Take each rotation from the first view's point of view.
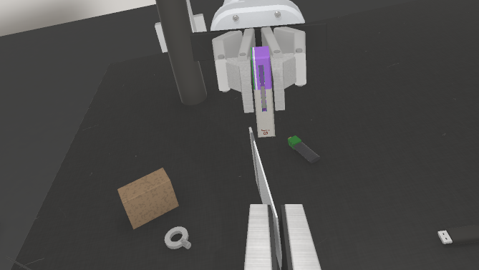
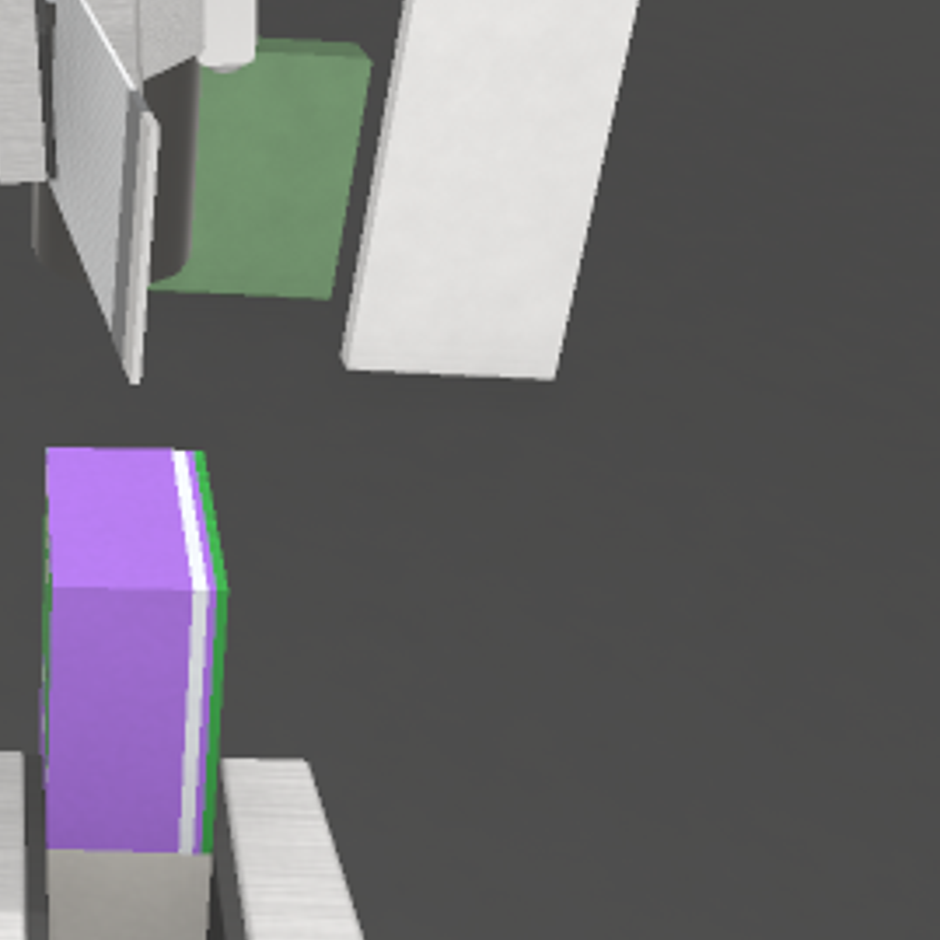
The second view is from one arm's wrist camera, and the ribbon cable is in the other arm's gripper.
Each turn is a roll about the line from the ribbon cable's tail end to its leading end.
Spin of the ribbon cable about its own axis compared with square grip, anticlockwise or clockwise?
Anticlockwise
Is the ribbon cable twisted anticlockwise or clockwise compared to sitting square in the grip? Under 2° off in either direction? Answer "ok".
Anticlockwise
